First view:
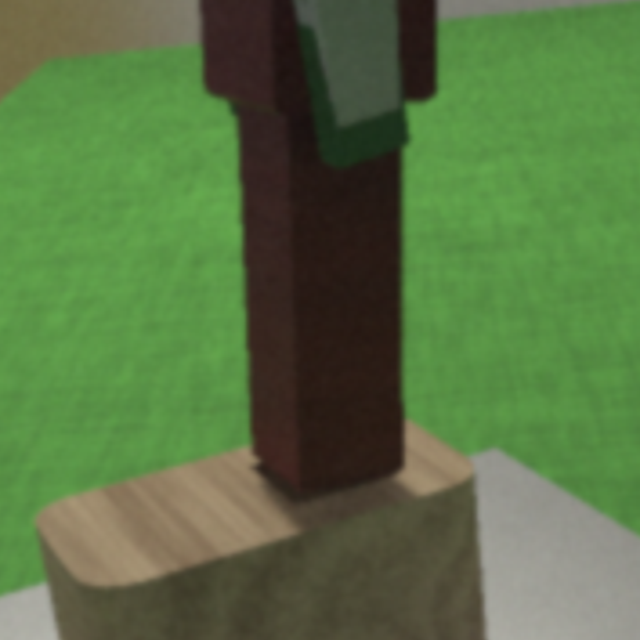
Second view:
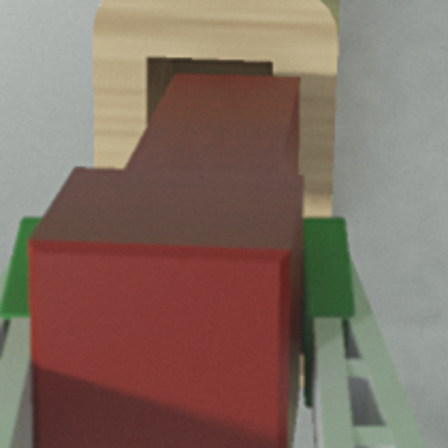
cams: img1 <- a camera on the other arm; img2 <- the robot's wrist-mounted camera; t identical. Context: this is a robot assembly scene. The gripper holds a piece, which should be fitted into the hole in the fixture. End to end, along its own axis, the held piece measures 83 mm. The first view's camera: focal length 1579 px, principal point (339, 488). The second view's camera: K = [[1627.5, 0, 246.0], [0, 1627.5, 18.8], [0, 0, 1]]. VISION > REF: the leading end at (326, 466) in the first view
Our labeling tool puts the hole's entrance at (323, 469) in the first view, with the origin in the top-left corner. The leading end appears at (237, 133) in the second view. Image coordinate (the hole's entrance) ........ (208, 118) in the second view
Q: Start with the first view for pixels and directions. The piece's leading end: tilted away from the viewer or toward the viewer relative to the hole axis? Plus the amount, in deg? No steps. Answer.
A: Toward, 3.6°
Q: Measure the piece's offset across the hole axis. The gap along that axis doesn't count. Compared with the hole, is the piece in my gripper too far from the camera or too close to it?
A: It's too close to the camera.
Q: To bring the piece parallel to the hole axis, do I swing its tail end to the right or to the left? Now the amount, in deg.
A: Left, 5.0°
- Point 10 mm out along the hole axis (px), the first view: (316, 413)
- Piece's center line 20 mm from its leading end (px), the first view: (323, 345)
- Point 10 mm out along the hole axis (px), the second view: (202, 144)
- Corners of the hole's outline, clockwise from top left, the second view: (145, 56), (273, 61), (270, 178), (145, 173)
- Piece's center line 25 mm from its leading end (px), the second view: (219, 186)
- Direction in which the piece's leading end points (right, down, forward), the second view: [0.09, -0.21, 0.97]
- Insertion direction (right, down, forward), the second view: [0.07, -0.31, 0.95]
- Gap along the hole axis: 3 mm
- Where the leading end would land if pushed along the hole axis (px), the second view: (238, 127)
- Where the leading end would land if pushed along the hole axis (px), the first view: (328, 481)
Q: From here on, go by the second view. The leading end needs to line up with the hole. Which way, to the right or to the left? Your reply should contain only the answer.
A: Left
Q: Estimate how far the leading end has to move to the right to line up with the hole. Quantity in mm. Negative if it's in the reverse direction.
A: -5
